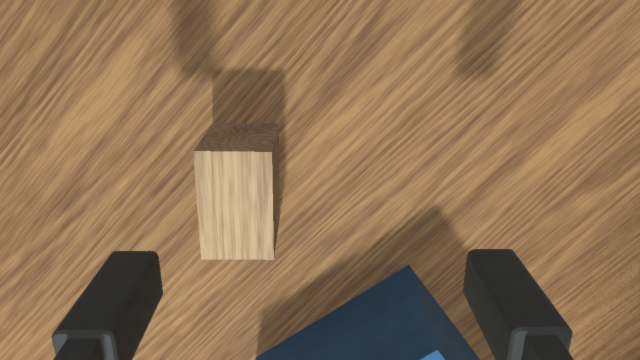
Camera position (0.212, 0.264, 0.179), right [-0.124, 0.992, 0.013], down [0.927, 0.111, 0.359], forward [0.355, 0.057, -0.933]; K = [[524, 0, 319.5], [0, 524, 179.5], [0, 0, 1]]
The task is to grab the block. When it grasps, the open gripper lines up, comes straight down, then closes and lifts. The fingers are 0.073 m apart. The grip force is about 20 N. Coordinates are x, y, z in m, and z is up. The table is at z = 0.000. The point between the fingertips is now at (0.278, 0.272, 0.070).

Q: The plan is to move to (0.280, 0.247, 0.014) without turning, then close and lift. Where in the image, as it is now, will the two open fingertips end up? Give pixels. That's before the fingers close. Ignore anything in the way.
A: (128, 184) and (344, 183)

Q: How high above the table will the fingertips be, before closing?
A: 0.014 m

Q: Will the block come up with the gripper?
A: Yes

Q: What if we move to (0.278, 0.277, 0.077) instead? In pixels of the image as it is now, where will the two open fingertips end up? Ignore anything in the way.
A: (174, 292) and (493, 290)

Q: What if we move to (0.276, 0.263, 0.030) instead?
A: (166, 195) and (403, 194)

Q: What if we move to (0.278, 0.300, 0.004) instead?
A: (289, 185) and (491, 185)

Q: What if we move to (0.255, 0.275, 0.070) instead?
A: (174, 185) and (498, 184)
